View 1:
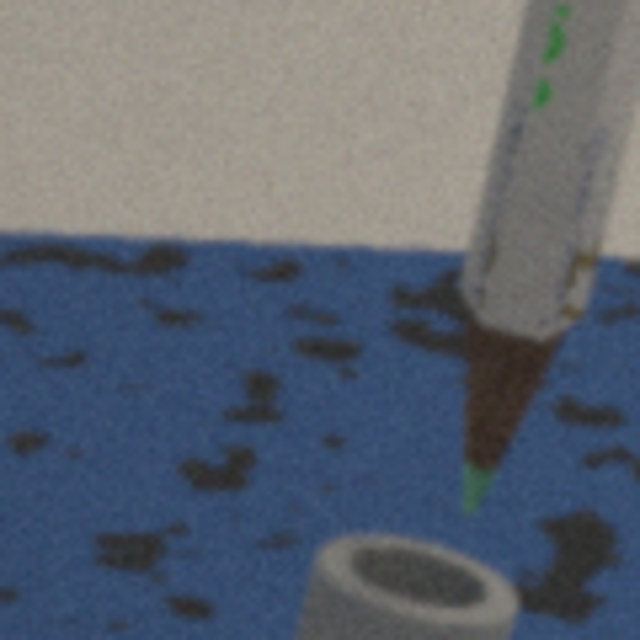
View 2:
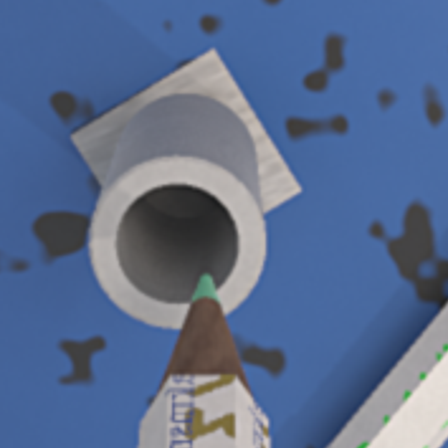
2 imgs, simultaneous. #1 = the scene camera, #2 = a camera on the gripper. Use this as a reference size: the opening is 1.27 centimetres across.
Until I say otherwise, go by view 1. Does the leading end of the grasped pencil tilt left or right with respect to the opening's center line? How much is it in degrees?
right, 1 degree
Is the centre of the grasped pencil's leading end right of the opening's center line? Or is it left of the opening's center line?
right
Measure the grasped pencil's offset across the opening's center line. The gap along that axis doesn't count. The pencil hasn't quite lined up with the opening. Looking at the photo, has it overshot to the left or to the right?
It has overshot to the right.
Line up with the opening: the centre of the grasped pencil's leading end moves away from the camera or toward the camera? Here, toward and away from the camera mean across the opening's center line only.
away
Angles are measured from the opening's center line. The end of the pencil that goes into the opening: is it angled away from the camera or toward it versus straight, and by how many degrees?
Away from the camera, 16°
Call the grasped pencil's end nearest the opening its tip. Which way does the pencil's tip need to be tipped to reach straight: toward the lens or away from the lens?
Toward the lens, by 16°.
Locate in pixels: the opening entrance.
(418, 576)
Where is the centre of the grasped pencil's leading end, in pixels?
(470, 511)
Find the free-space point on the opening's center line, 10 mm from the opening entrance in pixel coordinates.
(446, 471)
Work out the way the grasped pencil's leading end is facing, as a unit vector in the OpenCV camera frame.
[-0.15, 0.71, 0.69]
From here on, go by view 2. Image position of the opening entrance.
(177, 244)
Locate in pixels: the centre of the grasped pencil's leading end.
(206, 279)
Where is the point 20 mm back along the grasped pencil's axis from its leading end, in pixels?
(204, 406)
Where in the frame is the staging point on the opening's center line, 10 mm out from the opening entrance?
(174, 271)
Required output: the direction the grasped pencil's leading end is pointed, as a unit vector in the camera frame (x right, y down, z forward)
[0.00, -0.38, 0.92]
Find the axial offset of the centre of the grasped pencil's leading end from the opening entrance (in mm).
7.6 mm
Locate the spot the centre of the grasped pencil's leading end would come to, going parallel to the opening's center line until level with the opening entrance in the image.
(206, 258)
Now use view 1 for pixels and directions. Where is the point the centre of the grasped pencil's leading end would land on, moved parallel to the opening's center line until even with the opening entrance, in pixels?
(448, 591)
